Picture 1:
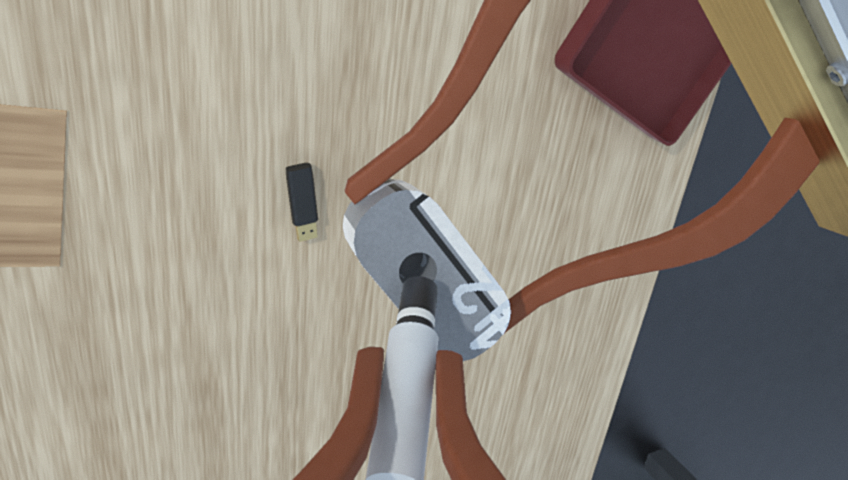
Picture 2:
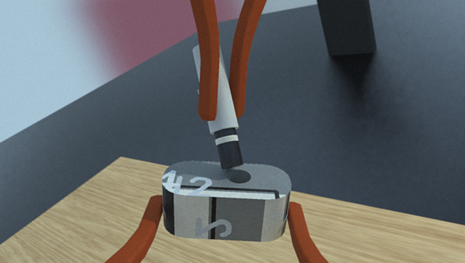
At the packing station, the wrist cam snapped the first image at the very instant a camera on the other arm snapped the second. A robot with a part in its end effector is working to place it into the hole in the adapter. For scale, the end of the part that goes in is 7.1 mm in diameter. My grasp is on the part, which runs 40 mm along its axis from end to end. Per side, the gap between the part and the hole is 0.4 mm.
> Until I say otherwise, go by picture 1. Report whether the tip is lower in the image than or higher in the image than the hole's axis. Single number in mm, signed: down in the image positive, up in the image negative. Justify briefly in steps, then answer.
Tip at (420, 287), hole at (418, 271)
Gap along the axis ≈ 2.2 mm
Pushed straight in, it lands at (417, 284)
Its miss has a component of 12.5 px down in the image
Scale that way ≈ 4.84 px/mm
Offset = 12.5 / 4.84 = 2.6 mm
=> 2.6
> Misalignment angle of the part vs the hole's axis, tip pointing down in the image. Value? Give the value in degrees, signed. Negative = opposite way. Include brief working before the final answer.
Tip at (420, 287)
30 mm back along its center line: (401, 426)
If it were straight, that would be at (465, 342)
The difference has a component of 95.8 px down in the image
At about 5.75 px/mm, that's 95.8 / 5.75 = 16.7 mm
Its tail end leans asin(16.7 / 30) = 34° that way, so its tip points up in the image
=> -34
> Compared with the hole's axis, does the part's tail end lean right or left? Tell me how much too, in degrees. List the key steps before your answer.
Tip at (420, 287)
30 mm back along its center line: (401, 426)
If it were straight, that would be at (465, 342)
The difference has a component of 53.4 px left
At about 6.05 px/mm, that's 53.4 / 6.05 = 8.8 mm
Its tail end leans asin(8.8 / 30) = 17° that way, so its tip points right
=> Left, 17°
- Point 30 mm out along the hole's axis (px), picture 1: (462, 321)
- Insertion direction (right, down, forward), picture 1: [-0.24, -0.22, 0.95]
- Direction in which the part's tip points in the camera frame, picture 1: [0.10, -0.73, 0.68]
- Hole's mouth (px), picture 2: (238, 176)
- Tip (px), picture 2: (232, 167)
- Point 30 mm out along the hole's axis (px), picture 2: (244, 85)
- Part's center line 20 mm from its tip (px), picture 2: (219, 106)
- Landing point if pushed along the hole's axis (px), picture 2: (232, 173)
